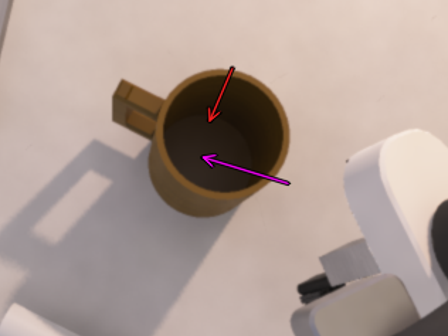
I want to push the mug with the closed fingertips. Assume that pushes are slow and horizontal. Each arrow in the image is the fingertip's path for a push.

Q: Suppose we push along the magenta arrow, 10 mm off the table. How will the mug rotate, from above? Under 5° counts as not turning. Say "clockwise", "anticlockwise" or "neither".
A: neither
